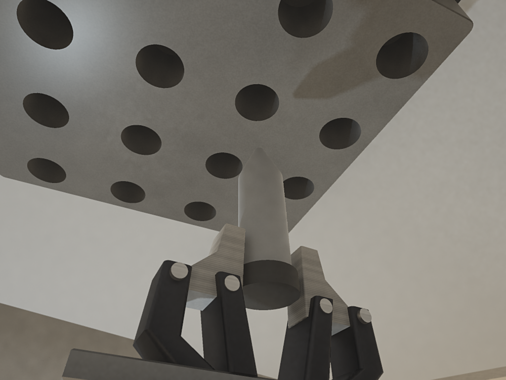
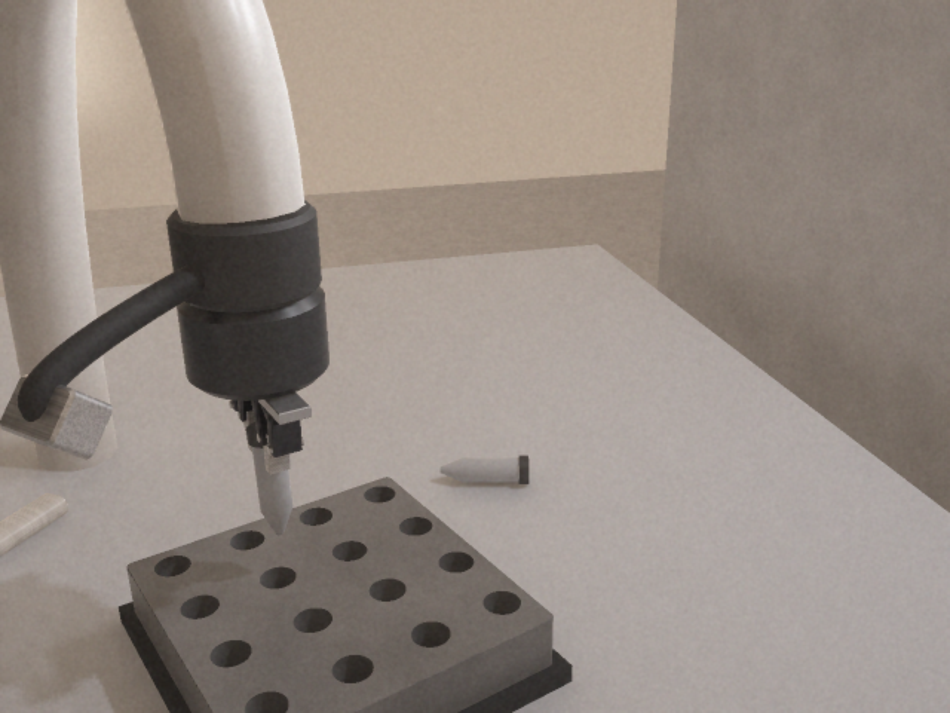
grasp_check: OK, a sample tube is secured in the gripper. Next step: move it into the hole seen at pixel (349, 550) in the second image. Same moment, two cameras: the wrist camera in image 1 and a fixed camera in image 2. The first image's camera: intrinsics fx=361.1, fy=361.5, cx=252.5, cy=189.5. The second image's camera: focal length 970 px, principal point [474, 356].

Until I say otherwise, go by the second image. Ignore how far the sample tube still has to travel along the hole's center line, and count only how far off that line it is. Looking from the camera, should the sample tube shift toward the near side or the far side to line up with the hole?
Far side

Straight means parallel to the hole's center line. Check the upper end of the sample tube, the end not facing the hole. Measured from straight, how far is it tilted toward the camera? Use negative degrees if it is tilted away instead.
-2.5°

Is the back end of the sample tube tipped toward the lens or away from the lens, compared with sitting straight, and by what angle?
Away from the lens, 2.5°

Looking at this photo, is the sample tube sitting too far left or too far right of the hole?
It's sitting too far left.
